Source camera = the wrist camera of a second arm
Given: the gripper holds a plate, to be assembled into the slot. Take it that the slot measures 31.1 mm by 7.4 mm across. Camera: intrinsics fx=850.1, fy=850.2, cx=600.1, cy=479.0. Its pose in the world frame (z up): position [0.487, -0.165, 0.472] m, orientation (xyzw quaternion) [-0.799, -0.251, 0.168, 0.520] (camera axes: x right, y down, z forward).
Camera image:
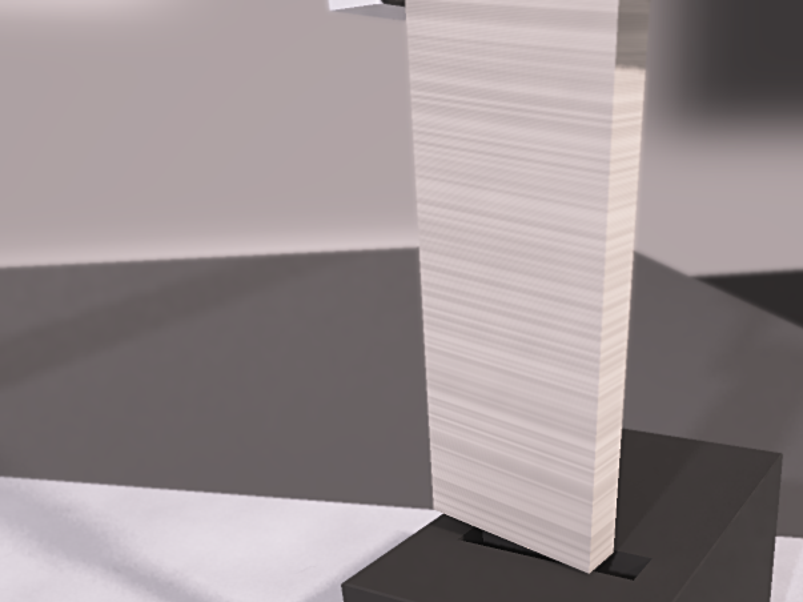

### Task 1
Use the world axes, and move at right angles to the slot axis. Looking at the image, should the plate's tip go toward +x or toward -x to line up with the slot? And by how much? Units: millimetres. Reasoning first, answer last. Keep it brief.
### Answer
Move to the right ≈ 4.9 mm, along [0.76, 0.65, 0.00]
Move away from the viewer ≈ -3.1 mm, along [-0.65, 0.76, 0.00]
x: 4.9 × 0.76 + -3.1 × -0.65 = 5.7 mm
Final answer: 5.7 mm +x
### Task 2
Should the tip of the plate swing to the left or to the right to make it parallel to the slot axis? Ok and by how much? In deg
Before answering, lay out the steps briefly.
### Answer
Tip at [520, 531]
50 mm back along its center line: [521, 212]
If it were straight, that would be at [504, 206]
The difference has a component of 17.0 px to the right
At about 7.47 px/mm, that's 17.0 / 7.47 = 2.3 mm
Its top leans asin(2.3 / 50) = 3° that way, so its tip points to the left
Final answer: 3 degrees right
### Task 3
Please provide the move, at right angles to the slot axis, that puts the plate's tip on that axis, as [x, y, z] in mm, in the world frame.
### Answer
[5.8, 0.8, 0.0]
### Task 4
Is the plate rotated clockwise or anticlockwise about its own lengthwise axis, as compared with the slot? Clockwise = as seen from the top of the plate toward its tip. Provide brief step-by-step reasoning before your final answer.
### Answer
Across its tip, its midline runs from [447, 501] to [601, 563]
Matched to the slot, that would run from [440, 506] to [607, 558]
So it's rolled about 7° clockwise
Final answer: clockwise
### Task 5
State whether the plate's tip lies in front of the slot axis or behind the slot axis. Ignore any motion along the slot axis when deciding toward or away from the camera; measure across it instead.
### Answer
behind
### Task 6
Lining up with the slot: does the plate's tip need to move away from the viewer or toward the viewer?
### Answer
toward
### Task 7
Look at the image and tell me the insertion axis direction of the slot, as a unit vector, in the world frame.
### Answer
[0.00, 0.00, -1.00]
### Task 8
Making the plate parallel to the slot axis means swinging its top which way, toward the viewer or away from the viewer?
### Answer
away
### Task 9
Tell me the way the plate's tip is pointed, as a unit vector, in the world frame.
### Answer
[-0.10, 0.05, -0.99]
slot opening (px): [552, 548]
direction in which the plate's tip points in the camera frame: [-0.05, 0.87, 0.49]
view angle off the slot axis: 62 degrees
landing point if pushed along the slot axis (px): [521, 541]
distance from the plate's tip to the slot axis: 5.8 mm
